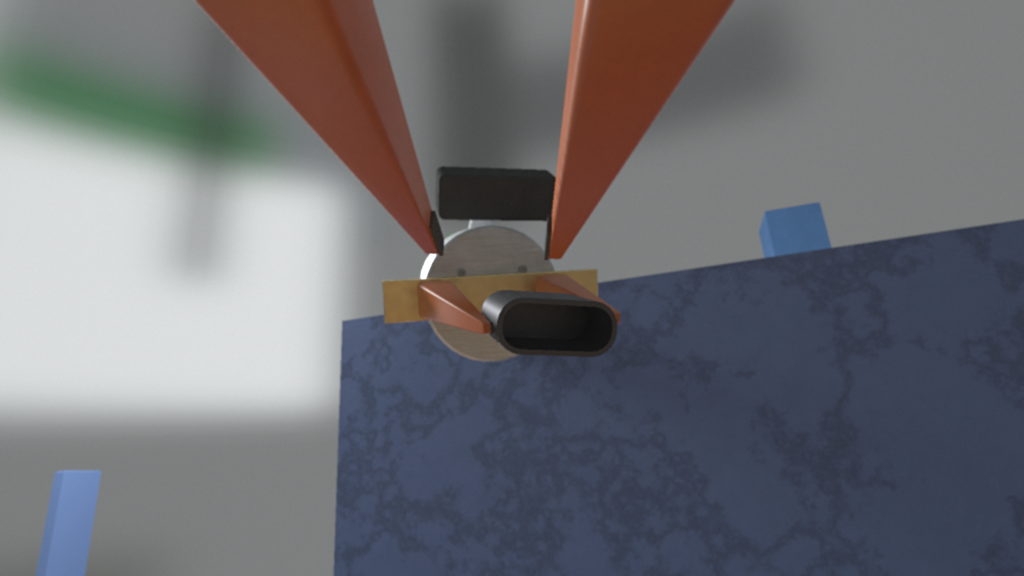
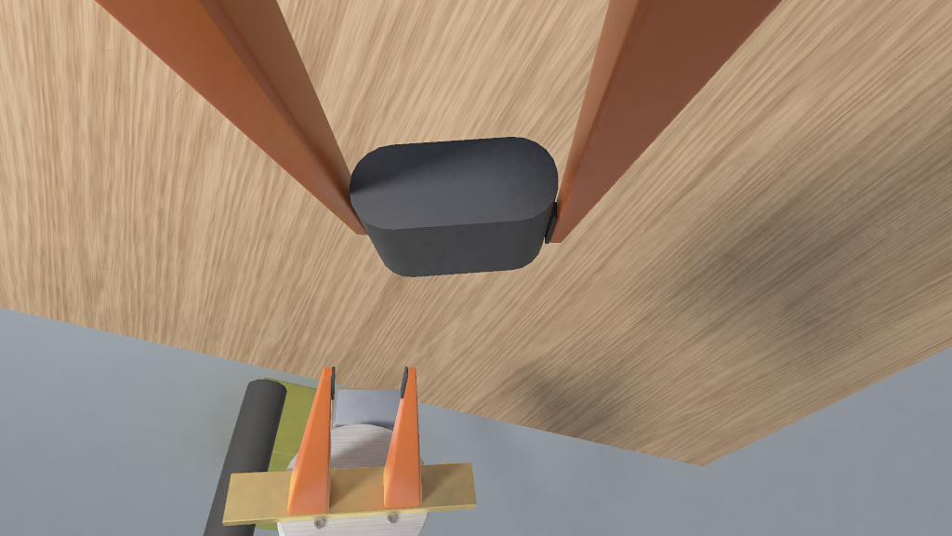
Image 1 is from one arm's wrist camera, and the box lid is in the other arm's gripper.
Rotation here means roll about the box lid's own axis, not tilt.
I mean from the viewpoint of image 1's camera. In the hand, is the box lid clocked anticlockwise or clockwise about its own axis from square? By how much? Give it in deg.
clockwise, 6.9°

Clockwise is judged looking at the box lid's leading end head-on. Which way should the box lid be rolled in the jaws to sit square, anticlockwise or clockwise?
anticlockwise
